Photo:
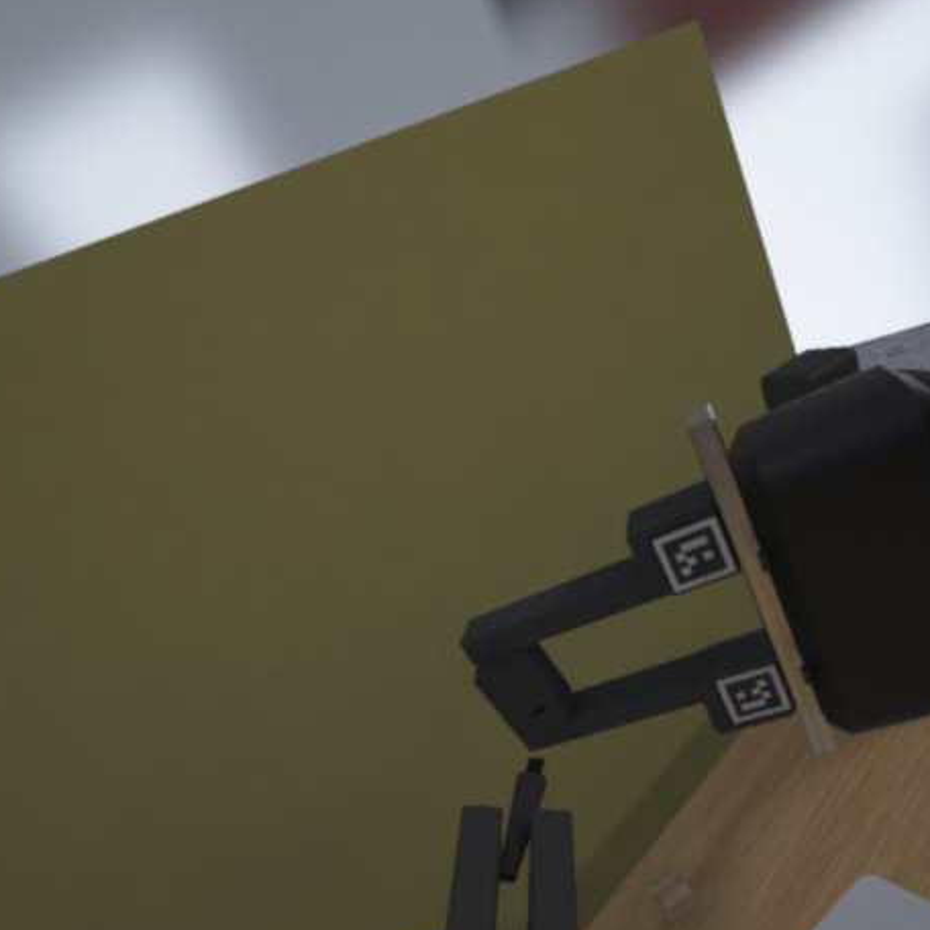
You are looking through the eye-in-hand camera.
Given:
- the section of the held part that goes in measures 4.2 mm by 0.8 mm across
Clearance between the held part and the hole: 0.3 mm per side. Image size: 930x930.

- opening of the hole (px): [539, 711]
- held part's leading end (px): [537, 758]
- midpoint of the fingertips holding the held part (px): [516, 827]
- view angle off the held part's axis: 37°
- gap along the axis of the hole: 2.07 cm
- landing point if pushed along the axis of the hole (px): [538, 711]

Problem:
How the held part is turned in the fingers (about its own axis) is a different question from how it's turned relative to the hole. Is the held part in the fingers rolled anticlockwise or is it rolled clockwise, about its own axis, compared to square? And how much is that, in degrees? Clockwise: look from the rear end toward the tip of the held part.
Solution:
Unclear from this view: probably between 6° clockwise and 33° anticlockwise. A closer look or another angle would help.

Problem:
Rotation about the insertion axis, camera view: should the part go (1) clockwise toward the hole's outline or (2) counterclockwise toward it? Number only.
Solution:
2

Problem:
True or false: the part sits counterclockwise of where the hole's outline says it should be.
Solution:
False.

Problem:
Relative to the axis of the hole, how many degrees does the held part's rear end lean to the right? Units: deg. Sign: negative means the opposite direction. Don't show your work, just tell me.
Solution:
-7

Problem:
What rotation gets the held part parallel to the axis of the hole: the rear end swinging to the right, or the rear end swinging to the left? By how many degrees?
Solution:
right, 7°

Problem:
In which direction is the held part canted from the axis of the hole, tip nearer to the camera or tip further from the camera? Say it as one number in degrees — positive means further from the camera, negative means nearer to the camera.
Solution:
+4

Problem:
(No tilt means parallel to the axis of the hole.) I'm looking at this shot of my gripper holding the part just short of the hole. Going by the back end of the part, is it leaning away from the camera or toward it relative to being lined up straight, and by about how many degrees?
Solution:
Toward the camera, 4°

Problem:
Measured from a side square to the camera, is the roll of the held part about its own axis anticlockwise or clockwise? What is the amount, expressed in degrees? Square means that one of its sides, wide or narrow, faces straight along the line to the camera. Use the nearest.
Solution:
Hard to tell from this view: probably between 4° clockwise and 35° anticlockwise. I'd look again from closer, or from another side.

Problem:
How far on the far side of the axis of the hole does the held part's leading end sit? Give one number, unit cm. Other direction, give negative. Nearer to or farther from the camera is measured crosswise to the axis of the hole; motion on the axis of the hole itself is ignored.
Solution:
-0.01
